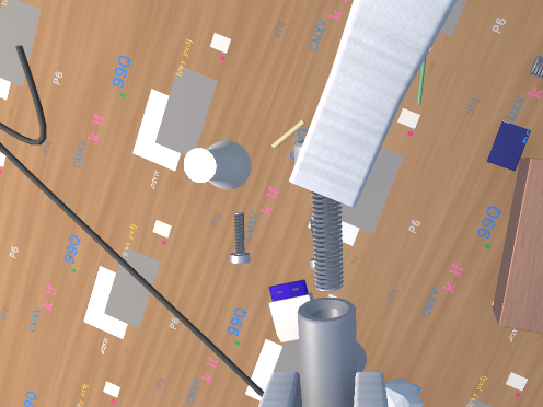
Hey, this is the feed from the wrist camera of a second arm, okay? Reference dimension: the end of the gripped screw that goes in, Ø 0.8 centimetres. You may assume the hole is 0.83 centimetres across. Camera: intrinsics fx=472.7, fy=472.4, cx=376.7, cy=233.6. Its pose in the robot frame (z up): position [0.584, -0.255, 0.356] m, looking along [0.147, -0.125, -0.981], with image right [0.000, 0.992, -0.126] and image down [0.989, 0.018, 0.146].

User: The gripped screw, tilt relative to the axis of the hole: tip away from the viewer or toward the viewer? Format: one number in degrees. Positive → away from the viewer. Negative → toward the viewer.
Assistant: 0
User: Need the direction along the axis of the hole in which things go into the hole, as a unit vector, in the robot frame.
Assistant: [0.99, -0.02, -0.14]
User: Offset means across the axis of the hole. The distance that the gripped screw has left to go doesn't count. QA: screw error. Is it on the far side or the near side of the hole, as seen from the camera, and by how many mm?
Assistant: Far side, 1 mm
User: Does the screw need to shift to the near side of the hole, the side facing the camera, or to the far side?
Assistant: near
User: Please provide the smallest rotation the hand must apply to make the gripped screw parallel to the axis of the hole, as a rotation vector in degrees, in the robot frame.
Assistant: [0, 0, 0]
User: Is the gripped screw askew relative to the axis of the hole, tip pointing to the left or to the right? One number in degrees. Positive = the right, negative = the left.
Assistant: 0
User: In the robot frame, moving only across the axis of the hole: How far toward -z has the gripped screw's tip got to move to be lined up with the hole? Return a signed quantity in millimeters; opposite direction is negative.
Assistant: -1
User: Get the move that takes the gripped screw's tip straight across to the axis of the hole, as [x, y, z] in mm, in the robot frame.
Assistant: [0.2, -0.5, 1.4]
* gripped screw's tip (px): x=329, y=286
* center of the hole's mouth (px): x=326, y=308
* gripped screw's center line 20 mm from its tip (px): x=326, y=214
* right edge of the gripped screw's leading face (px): x=343, y=285
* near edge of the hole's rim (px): x=326, y=315
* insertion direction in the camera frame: [0.00, 0.96, 0.29]
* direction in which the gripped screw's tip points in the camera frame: [0.00, 0.96, 0.29]
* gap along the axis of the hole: 6 mm
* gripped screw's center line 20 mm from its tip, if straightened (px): x=326, y=214
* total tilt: 0 deg
